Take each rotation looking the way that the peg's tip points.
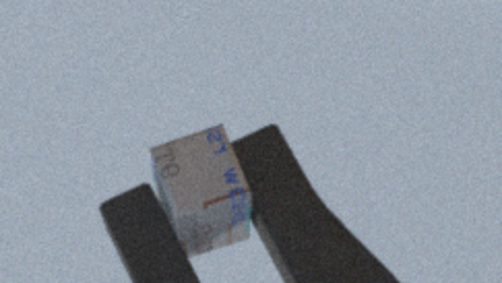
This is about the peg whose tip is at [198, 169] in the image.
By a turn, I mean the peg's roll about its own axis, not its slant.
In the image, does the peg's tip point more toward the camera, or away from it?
Toward
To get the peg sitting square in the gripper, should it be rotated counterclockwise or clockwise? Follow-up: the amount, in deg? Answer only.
6° clockwise
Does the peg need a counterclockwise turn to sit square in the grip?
No
